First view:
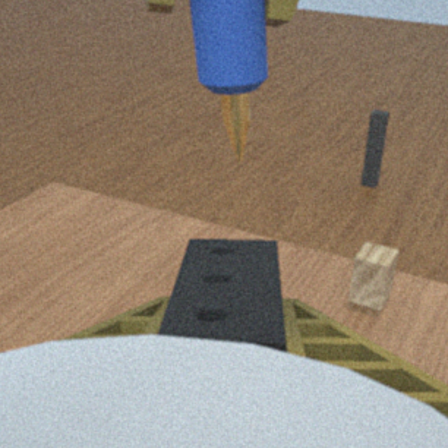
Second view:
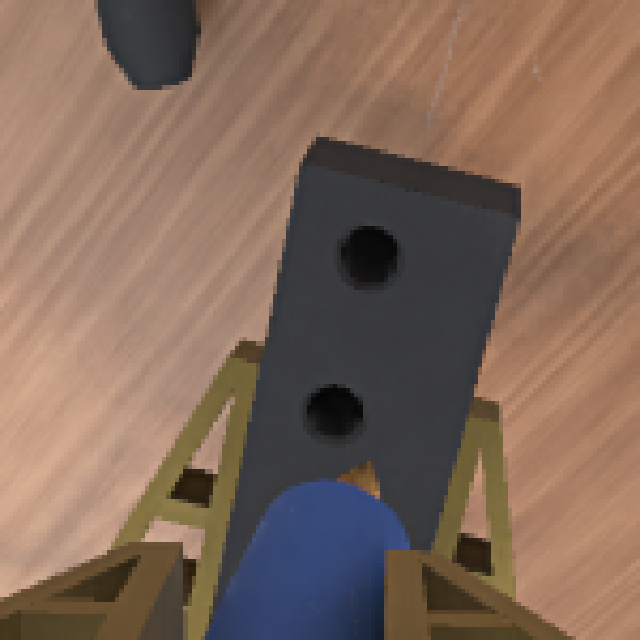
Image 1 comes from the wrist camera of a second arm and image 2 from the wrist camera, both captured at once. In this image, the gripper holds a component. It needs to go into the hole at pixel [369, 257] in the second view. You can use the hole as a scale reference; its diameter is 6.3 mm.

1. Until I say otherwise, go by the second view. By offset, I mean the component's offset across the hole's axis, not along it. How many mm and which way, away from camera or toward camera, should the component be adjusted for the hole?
12.7 mm toward the camera.
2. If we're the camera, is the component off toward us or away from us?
away from us
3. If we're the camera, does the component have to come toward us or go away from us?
toward us
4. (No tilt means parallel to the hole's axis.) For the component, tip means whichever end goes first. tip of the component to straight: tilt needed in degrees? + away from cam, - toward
+8°
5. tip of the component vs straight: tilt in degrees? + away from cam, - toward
-8°
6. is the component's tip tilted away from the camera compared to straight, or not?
no
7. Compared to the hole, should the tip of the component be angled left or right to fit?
Left.
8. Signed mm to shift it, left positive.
5.7 mm
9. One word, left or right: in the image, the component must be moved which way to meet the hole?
left
